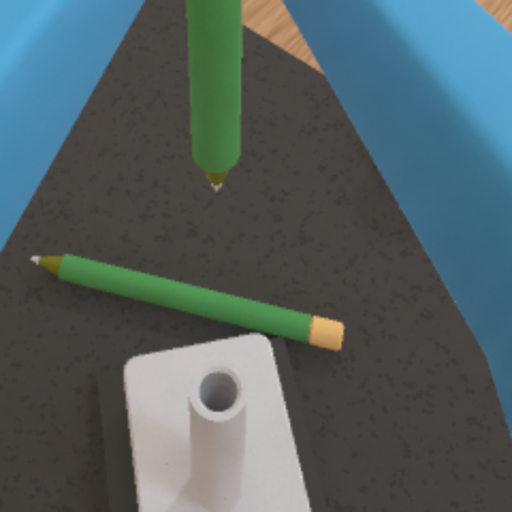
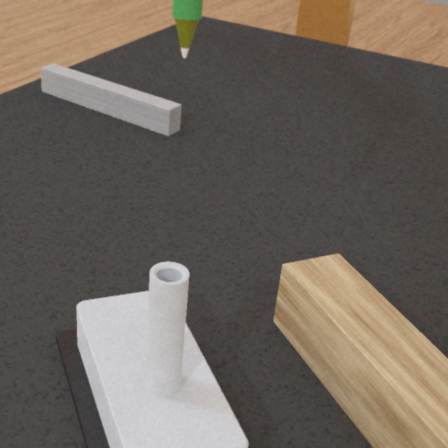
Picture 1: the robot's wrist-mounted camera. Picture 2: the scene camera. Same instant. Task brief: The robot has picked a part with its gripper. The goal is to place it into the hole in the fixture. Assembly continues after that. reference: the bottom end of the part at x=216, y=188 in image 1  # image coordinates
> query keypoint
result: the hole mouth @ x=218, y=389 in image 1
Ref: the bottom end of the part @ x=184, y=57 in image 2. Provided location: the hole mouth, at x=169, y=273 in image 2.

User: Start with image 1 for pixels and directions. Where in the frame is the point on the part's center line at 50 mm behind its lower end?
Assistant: x=214, y=19

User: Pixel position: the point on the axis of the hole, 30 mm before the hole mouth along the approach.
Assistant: x=218, y=329

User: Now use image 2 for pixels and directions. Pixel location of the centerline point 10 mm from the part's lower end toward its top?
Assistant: x=186, y=25

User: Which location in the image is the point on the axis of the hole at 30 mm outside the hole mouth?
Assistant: x=173, y=204

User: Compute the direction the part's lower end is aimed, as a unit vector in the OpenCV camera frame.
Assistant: [-0.02, 0.87, 0.50]

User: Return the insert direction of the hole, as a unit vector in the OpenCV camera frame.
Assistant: [-0.02, 0.85, 0.53]

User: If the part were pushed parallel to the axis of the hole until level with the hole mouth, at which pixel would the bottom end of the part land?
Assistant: x=171, y=274

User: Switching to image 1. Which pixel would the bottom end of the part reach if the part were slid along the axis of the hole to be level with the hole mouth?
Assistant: x=215, y=385

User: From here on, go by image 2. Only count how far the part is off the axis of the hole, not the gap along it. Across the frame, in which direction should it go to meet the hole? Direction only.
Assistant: left

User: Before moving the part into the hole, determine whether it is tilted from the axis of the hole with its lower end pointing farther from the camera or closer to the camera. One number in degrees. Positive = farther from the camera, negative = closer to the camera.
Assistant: -2

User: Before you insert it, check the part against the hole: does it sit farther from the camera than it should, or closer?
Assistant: Closer

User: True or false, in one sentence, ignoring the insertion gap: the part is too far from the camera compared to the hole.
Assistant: False, it is not too far from the camera.

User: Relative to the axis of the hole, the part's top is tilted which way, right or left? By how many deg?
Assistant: 0°
